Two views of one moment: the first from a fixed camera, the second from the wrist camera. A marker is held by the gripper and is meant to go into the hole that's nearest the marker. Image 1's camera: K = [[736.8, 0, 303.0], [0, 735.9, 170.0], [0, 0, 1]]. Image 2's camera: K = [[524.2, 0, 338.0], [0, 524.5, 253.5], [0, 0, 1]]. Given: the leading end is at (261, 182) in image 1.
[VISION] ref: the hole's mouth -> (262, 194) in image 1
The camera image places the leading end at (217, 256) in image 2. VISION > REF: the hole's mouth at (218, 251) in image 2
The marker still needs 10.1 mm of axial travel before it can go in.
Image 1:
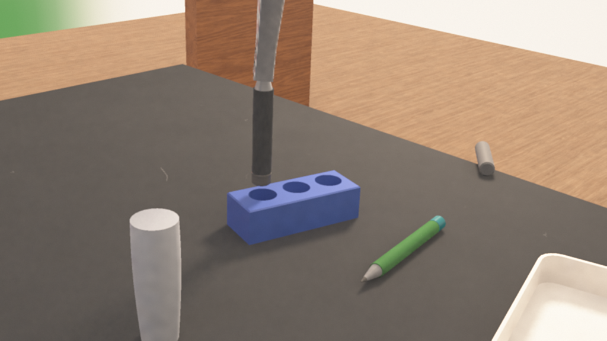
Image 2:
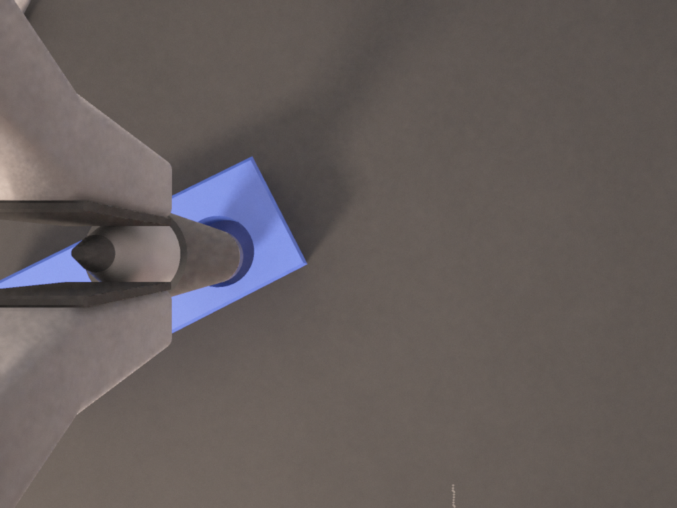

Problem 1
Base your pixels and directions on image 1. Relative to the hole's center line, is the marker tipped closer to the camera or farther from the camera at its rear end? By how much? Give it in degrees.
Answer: 0°

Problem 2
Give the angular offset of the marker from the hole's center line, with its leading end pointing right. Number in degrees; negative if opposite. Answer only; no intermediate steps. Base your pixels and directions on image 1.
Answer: 0

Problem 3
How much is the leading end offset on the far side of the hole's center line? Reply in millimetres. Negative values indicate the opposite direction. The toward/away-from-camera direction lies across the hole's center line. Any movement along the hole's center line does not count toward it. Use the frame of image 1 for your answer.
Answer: 1.6

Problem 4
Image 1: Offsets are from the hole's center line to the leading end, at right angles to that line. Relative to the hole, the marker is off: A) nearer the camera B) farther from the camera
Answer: B
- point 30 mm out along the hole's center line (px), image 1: (263, 161)
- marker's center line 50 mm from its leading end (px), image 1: (262, 126)
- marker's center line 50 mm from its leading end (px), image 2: (181, 255)
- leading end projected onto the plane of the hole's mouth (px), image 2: (222, 256)
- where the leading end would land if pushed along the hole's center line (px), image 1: (261, 193)
